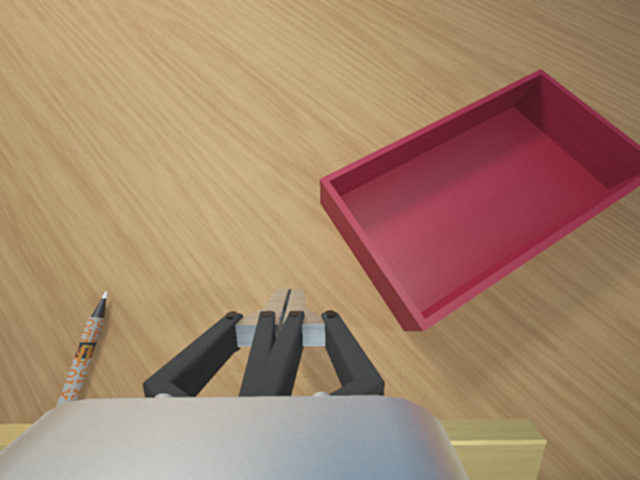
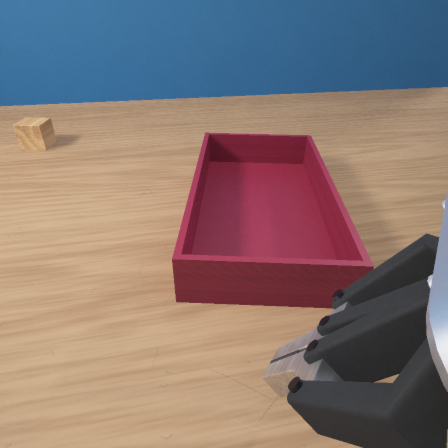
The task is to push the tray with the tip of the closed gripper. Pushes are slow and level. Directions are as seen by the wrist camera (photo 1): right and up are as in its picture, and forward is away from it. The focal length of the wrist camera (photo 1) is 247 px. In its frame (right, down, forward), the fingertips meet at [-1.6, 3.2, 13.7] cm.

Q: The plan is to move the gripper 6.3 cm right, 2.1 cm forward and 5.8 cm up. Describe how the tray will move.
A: It slides, and turns clockwise by about 10° (seen from above).
